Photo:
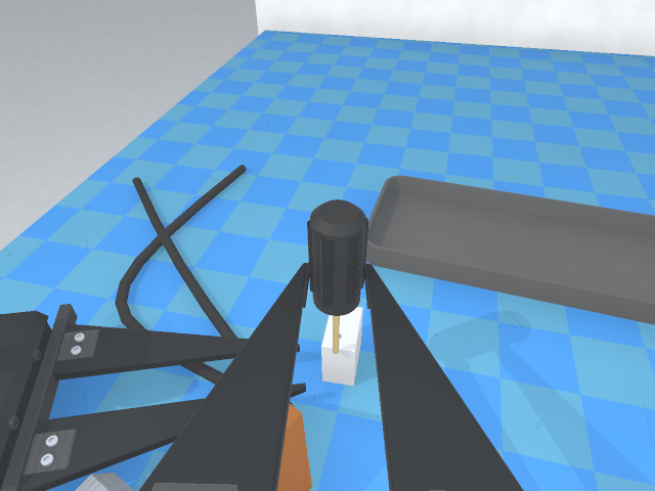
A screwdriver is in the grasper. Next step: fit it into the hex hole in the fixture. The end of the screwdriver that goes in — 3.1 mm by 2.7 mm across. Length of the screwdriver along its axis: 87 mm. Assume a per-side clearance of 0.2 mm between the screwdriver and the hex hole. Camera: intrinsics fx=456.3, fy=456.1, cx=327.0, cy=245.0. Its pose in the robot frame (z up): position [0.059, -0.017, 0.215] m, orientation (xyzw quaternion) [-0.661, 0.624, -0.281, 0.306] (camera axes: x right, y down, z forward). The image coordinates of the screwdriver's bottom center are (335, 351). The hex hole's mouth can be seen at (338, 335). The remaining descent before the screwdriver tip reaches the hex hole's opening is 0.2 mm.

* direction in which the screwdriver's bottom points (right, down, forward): [0.00, 0.73, 0.68]
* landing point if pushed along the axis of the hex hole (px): (335, 352)

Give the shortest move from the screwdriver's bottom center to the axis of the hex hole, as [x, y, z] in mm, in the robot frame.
[10.0, -1.0, 0.0]

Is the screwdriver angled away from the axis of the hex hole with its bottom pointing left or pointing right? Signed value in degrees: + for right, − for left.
-0.5

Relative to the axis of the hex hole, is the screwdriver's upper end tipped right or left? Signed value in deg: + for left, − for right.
-0.5

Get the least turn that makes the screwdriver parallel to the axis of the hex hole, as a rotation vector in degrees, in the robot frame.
[-1, 2, 0]

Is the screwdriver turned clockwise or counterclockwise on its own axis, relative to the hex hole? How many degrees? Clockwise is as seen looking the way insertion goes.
Unclear from this view: probably between 3.0° clockwise and 45.0° counterclockwise. I'd look again from closer, or from another side.

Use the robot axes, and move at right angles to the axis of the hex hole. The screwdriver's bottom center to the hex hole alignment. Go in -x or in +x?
+x

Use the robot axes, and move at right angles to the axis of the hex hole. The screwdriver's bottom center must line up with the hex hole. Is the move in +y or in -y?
-y

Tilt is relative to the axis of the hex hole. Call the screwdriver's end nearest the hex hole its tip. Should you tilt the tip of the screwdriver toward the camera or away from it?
toward

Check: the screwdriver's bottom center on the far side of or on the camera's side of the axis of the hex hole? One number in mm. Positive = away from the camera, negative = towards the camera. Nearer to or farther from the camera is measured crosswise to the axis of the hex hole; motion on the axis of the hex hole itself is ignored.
-9.9
